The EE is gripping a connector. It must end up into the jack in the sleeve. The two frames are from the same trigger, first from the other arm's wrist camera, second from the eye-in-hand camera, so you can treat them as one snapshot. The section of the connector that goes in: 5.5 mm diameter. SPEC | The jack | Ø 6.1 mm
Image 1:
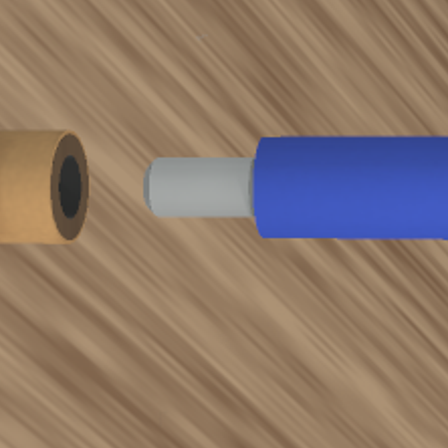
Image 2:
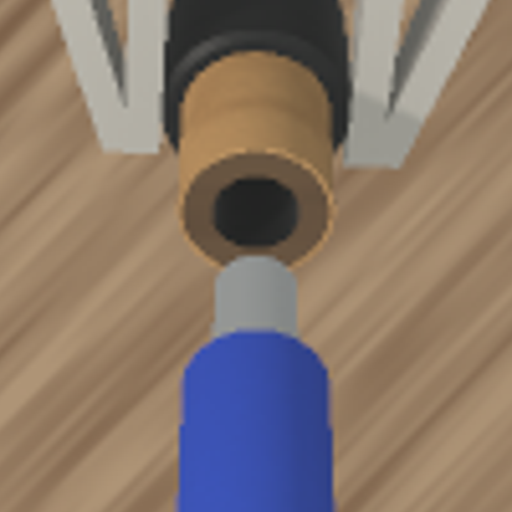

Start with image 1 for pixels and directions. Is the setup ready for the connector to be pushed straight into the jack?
Yes. It's lined up and straight, so push it straight in.
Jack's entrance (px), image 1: [70, 186]
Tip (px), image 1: [149, 187]
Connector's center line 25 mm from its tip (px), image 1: [415, 187]
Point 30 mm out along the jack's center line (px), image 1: [384, 187]
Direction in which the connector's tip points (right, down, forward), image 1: [-0.98, 0.00, 0.18]
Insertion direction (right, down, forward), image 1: [-0.98, 0.00, 0.18]
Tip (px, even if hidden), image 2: [255, 281]
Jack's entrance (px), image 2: [255, 212]
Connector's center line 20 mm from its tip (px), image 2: [255, 483]
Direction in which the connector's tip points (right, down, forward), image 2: [0.00, -0.66, 0.75]
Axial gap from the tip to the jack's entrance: 7.8 mm
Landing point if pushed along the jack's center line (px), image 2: [255, 212]
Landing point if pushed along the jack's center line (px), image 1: [70, 186]
